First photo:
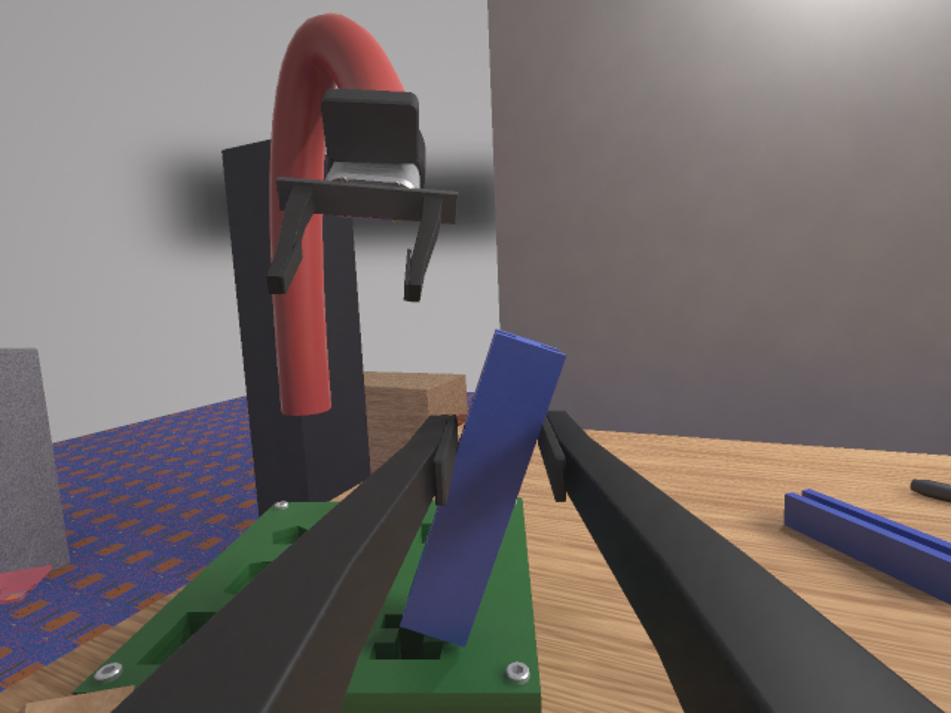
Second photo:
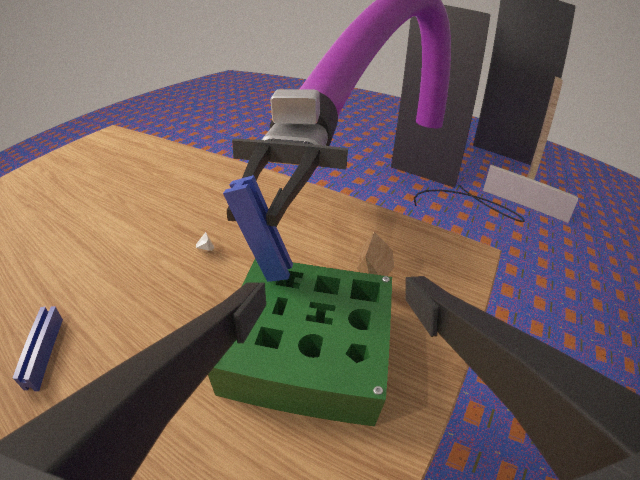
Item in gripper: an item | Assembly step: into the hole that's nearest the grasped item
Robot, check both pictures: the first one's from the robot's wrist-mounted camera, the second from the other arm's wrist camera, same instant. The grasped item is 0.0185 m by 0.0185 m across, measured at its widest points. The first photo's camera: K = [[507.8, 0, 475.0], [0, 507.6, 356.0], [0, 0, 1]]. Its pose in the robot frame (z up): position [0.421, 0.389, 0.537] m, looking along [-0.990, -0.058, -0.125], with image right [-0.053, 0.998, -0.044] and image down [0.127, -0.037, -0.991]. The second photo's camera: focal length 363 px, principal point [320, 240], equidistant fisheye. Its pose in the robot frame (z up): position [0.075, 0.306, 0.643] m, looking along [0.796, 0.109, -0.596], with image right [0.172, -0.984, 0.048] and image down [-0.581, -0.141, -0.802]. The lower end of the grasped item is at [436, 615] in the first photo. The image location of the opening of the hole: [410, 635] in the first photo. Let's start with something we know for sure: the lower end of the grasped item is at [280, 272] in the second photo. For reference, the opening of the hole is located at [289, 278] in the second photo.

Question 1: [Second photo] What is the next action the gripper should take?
Swing the item's upper end 20° to the right and 4° toward the viewer, pivoting on its tip. Shift the item 7.5 mm to the right and 1.4 mm toward the viewer. Then guide it straight in.
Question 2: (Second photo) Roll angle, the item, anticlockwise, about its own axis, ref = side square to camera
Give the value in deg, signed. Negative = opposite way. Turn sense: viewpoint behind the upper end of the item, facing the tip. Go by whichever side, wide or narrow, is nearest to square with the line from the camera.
-30
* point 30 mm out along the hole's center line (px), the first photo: [404, 536]
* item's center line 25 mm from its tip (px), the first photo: [462, 537]
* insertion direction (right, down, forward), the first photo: [0.04, 0.99, 0.13]
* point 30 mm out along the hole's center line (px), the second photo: [289, 250]
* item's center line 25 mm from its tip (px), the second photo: [268, 248]
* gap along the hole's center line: 5.6 mm
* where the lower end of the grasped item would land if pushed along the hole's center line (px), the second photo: [280, 277]
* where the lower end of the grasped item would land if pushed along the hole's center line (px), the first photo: [437, 633]
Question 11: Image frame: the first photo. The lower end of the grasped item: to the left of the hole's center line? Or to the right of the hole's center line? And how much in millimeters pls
7.6 mm right
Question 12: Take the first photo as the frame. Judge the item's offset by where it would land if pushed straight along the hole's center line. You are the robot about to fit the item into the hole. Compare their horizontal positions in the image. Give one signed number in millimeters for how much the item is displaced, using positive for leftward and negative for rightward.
-7.6 mm
